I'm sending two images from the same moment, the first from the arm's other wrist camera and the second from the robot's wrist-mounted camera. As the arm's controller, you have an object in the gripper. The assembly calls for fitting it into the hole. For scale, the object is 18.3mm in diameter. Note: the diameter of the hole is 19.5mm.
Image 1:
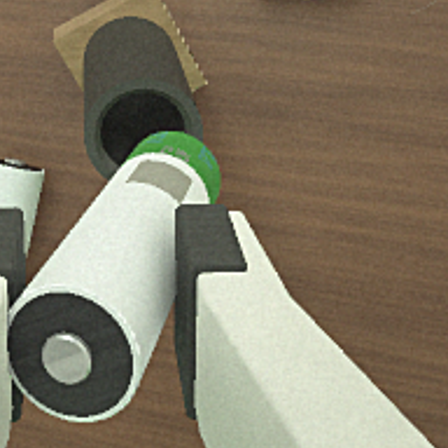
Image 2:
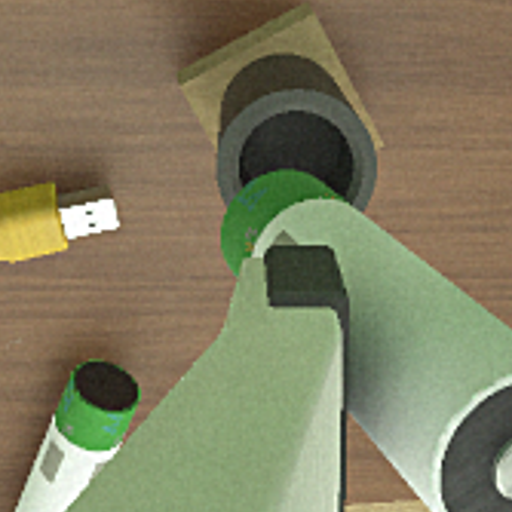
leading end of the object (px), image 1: [174, 176]
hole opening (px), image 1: [143, 135]
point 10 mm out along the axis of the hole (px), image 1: [147, 153]
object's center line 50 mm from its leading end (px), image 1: [102, 298]
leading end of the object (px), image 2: [279, 230]
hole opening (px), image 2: [296, 169]
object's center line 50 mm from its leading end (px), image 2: [443, 388]
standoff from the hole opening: 27.8 mm
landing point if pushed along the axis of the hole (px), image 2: [273, 186]
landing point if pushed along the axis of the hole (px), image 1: [161, 122]

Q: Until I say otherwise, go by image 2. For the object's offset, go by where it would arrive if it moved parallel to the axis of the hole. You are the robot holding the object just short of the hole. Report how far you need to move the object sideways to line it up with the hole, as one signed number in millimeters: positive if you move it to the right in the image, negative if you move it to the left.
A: +3.9 mm

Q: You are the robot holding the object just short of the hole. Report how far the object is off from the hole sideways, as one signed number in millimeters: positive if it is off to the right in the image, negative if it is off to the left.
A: -3.9 mm

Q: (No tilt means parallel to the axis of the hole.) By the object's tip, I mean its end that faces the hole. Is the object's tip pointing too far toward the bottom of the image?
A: No

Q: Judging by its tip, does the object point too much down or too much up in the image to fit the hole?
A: up

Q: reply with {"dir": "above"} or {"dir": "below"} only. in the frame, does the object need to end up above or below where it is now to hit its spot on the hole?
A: {"dir": "above"}

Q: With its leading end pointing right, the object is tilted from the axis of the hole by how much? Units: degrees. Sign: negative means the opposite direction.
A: -17.6

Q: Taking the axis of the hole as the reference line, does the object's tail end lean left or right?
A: right
